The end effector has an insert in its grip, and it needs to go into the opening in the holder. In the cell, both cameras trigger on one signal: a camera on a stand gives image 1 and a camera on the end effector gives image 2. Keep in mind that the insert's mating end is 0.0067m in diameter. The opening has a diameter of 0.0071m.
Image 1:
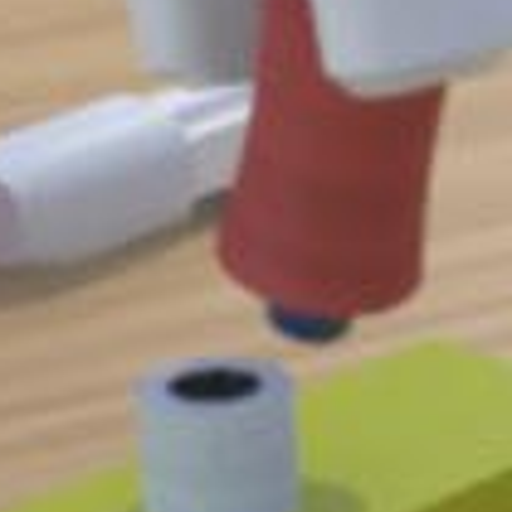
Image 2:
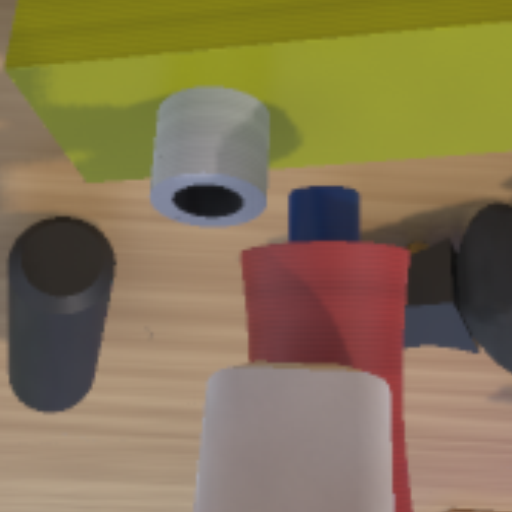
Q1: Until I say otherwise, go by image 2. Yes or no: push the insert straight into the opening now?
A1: No. Swing the insert's rear end 16.9 deg nearer to the camera, pivoting on its leading end. Shift the insert 11.1 mm to the left and 4.8 mm further from the camera. Then push it straight in.
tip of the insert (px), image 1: [308, 320]
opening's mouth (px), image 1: [215, 385]
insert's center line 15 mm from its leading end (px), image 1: [338, 157]
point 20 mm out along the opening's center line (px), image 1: [199, 128]
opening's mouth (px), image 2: [208, 201]
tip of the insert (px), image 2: [324, 192]
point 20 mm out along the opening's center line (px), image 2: [193, 401]
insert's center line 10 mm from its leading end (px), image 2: [325, 299]
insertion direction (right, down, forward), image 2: [0.02, -0.84, 0.55]
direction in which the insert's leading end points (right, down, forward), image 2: [0.00, -0.96, 0.28]
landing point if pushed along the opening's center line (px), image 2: [324, 182]
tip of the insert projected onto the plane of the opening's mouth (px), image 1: [309, 333]
